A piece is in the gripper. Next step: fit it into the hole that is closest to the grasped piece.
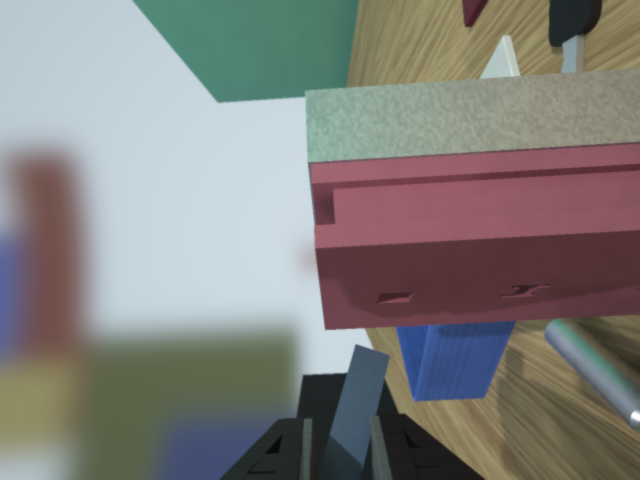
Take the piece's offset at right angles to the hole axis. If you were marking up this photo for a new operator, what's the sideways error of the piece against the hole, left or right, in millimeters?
Left, 6.3 mm

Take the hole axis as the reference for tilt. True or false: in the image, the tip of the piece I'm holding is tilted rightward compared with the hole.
True

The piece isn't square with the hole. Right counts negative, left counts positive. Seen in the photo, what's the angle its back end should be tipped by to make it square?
-21.0°
